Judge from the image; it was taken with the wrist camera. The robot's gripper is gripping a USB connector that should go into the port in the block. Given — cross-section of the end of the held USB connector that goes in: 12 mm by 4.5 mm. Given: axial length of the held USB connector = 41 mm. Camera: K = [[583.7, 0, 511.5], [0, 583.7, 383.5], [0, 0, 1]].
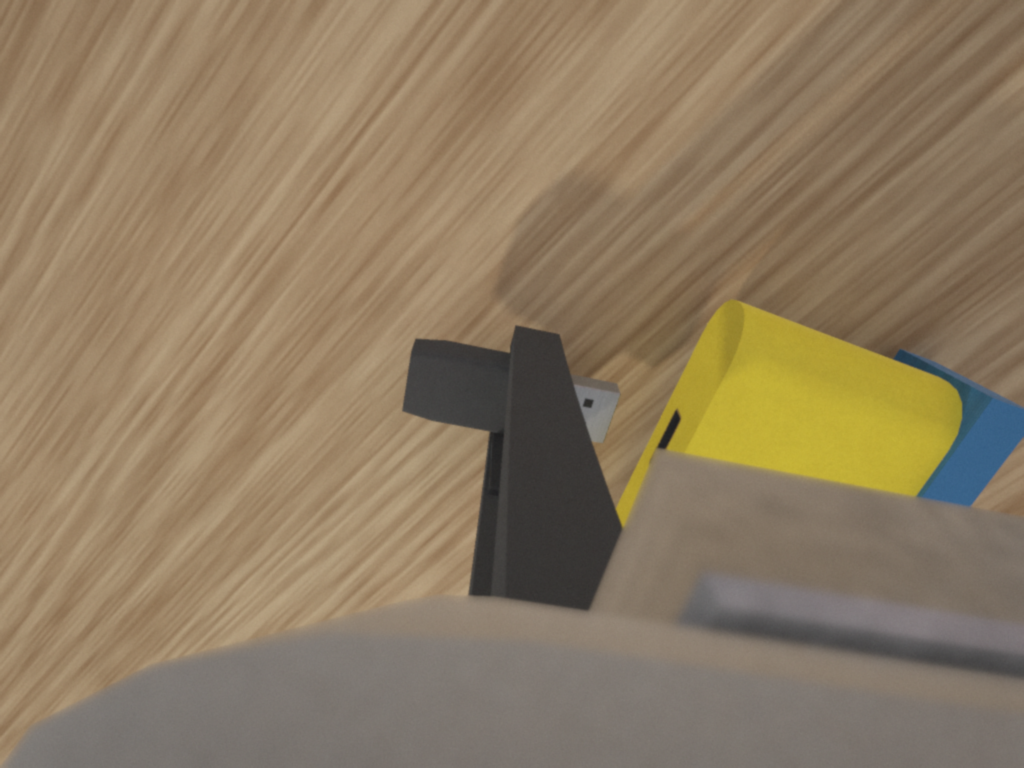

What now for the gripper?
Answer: Swing the USB connector's tail end 9° up in the image and 4° away from the camera, pivoting on its leading end. Roll it 7° counterclockwise, as seen from its tail end. Move the USB connector 1.5 mm down in the image and 3.9 mm towards the camera. Then push it straight in.
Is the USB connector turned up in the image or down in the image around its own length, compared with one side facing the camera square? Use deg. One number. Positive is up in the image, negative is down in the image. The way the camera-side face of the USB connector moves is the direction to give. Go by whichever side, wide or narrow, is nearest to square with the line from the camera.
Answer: -29
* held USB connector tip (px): (610, 413)
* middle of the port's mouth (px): (664, 441)
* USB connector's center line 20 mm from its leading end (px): (513, 395)
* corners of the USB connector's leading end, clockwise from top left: (617, 382), (621, 394), (603, 444), (600, 431)
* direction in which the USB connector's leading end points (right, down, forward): [0.98, 0.19, 0.10]
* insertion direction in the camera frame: [0.94, 0.35, 0.03]
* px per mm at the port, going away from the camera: 1.6
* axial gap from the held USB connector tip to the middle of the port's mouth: 11.1 mm
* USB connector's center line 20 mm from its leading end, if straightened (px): (517, 379)
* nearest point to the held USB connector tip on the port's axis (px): (611, 422)
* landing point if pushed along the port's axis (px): (661, 432)
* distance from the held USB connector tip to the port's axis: 4.2 mm
